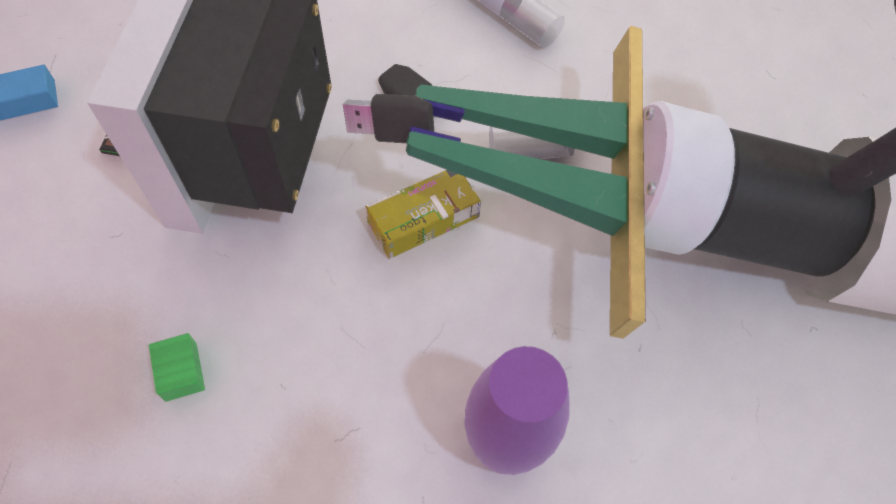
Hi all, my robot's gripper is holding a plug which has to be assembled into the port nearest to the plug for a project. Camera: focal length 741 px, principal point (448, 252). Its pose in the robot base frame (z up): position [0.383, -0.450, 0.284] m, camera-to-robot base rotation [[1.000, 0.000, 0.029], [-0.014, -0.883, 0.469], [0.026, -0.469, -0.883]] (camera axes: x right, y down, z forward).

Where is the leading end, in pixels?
(346, 116)
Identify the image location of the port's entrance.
(300, 104)
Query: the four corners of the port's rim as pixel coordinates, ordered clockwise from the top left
(299, 89), (304, 110), (301, 119), (296, 99)
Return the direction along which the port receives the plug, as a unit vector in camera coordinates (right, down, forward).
[-0.99, -0.16, 0.05]
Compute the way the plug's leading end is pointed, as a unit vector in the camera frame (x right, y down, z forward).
[-0.96, -0.10, 0.26]
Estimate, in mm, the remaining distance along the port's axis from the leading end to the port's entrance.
18.8 mm
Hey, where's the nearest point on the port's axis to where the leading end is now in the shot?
(347, 111)
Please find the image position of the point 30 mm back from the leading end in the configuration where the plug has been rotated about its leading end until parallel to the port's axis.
(423, 127)
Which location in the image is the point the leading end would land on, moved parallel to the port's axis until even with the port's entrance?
(298, 109)
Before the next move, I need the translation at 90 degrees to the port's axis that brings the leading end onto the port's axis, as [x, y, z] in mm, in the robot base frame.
[0.4, 2.0, 0.1]
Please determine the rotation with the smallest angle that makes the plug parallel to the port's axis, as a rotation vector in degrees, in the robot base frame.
[2, 12, 3]
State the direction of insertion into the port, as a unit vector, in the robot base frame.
[-0.98, 0.18, 0.00]
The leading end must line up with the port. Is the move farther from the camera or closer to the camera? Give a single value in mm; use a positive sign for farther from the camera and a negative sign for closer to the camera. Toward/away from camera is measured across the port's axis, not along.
1.2
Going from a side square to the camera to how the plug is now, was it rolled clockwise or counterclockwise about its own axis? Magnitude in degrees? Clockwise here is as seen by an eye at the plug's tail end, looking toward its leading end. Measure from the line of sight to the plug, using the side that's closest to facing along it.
counterclockwise, 26 degrees
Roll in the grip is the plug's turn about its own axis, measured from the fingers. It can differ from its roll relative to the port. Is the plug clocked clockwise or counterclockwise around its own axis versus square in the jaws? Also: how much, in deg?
clockwise, 27 degrees
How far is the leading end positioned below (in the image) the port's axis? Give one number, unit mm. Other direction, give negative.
1.7
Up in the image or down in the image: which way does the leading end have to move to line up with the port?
up
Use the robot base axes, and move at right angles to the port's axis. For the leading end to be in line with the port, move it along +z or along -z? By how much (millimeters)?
+z, 0.1 mm
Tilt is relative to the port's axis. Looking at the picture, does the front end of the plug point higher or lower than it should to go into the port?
lower
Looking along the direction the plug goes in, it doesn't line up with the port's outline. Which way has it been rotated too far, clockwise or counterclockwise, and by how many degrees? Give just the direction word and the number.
clockwise 26
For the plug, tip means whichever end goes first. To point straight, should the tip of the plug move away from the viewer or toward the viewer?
toward
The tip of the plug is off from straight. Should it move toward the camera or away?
toward
